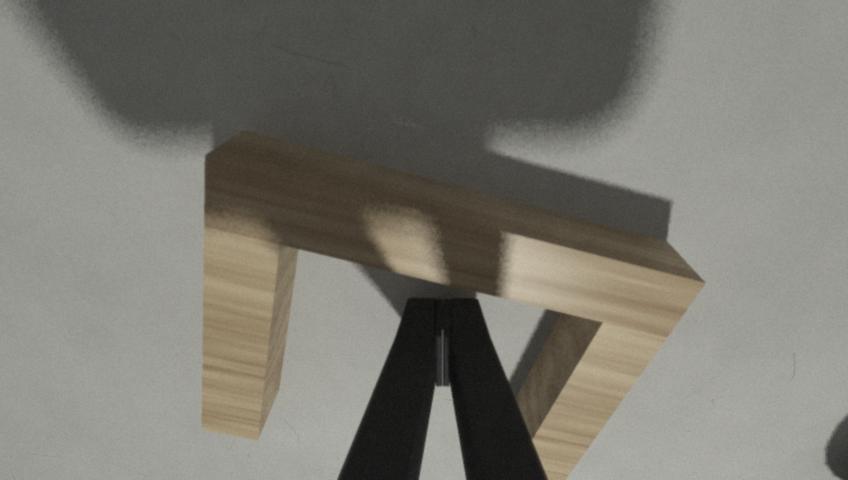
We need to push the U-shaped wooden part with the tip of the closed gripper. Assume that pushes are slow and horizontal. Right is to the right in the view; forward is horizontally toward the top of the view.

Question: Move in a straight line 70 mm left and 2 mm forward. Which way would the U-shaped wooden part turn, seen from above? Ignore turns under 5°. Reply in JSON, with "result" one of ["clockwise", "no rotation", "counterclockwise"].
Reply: {"result": "no rotation"}

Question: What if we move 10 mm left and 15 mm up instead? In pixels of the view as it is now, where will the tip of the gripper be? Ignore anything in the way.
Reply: (406, 357)
